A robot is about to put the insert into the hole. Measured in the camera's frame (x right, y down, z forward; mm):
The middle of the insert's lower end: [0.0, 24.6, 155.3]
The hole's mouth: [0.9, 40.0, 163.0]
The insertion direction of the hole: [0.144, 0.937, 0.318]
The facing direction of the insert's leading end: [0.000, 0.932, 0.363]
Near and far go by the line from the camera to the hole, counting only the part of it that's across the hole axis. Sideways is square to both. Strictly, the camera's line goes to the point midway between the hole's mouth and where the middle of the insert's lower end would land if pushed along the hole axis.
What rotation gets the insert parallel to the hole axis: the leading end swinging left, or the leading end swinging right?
Right

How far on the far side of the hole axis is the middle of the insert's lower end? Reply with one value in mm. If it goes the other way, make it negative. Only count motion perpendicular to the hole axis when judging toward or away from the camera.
-2

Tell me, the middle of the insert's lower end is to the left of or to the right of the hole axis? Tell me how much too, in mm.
1 mm right

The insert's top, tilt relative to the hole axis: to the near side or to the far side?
Near side
